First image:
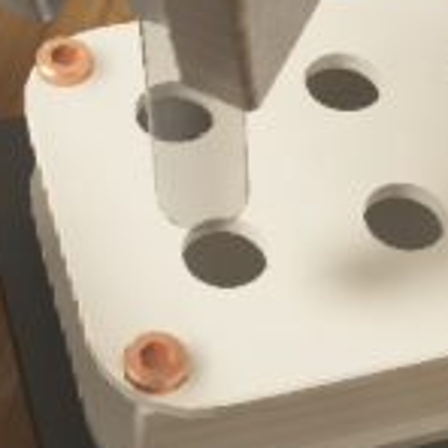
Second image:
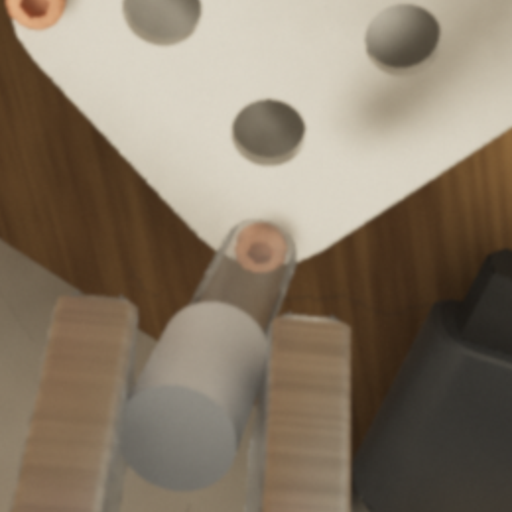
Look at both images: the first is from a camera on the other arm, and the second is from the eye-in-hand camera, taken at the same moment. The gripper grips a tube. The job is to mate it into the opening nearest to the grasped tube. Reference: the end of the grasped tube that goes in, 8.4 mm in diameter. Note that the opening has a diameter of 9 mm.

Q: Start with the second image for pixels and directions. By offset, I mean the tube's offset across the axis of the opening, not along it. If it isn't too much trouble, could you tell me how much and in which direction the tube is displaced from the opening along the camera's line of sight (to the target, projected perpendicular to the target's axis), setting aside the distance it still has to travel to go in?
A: 7 mm away from the camera
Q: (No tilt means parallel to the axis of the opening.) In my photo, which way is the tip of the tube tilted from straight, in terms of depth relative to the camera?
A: Away from the camera
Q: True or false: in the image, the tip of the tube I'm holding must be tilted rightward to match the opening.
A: False
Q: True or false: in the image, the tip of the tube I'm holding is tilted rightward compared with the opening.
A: True
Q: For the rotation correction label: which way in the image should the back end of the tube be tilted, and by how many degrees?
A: Right, 9.5°
